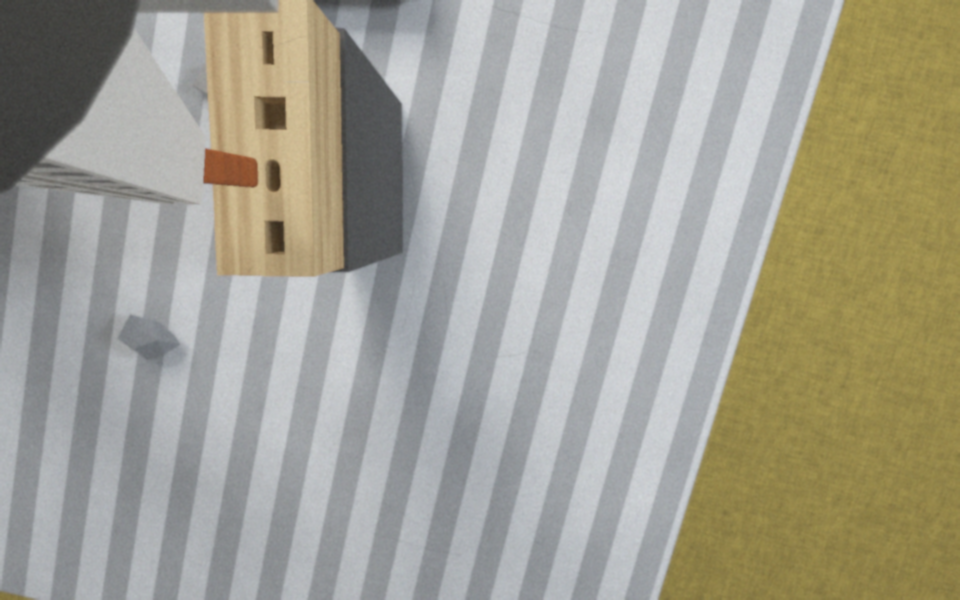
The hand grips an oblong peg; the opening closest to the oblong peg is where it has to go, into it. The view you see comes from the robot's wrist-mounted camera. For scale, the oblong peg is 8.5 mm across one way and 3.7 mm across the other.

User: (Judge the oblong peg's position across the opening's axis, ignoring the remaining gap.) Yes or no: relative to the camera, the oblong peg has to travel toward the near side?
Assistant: Yes
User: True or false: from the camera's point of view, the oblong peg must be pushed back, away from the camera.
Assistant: False
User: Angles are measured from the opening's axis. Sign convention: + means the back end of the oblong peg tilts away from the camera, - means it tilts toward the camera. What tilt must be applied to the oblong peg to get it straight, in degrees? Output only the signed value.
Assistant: -1.7
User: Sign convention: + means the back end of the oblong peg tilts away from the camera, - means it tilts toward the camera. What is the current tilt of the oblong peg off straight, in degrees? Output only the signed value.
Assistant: +1.7
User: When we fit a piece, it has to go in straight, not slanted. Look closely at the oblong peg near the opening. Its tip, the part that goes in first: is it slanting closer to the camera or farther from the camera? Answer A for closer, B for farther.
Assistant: A
